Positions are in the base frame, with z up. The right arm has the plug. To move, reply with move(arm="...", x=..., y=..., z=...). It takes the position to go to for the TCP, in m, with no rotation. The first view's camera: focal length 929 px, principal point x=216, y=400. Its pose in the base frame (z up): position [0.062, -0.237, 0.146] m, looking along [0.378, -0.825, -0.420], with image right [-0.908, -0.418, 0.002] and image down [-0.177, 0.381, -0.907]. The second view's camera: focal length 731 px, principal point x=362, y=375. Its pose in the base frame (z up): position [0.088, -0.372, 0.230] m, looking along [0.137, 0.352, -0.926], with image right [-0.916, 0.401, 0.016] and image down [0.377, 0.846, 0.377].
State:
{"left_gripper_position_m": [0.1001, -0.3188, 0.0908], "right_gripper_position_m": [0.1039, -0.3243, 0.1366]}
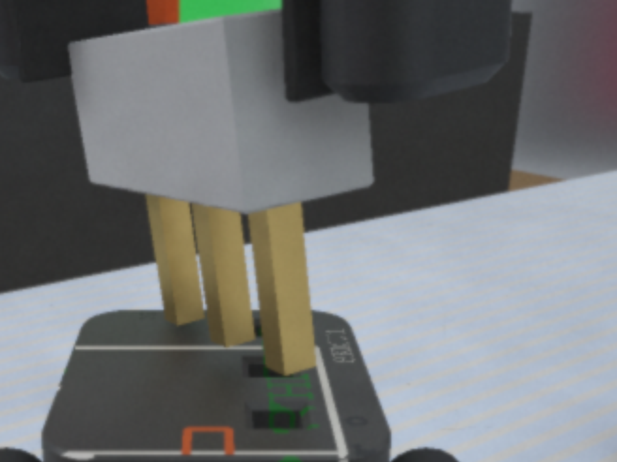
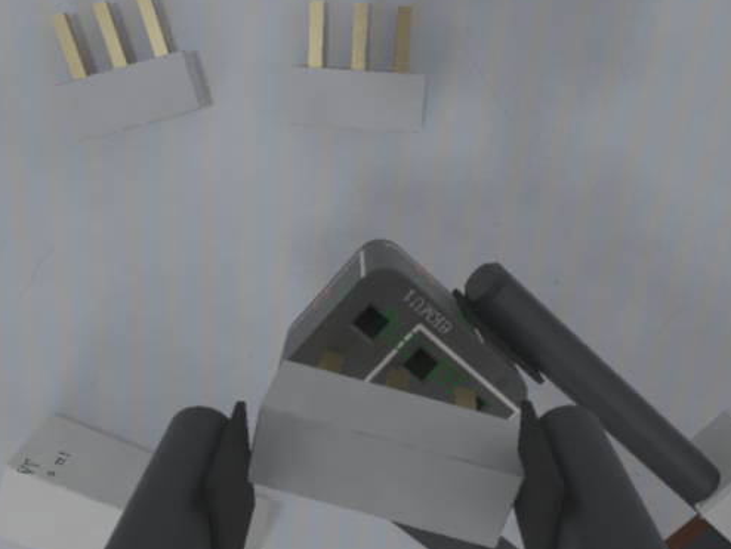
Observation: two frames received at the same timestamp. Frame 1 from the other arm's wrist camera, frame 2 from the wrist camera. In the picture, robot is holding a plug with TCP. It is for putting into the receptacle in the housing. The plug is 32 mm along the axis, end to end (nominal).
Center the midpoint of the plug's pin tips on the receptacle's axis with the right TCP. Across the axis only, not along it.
move(arm="right", x=0.0993, y=-0.3240, z=0.1366)
